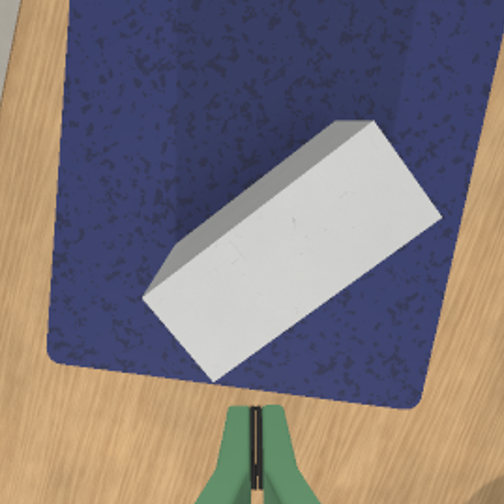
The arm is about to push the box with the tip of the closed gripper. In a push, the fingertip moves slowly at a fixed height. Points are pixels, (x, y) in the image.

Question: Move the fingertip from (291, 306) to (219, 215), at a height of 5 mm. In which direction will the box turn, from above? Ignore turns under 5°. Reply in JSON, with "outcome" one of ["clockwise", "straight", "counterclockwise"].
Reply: {"outcome": "clockwise"}
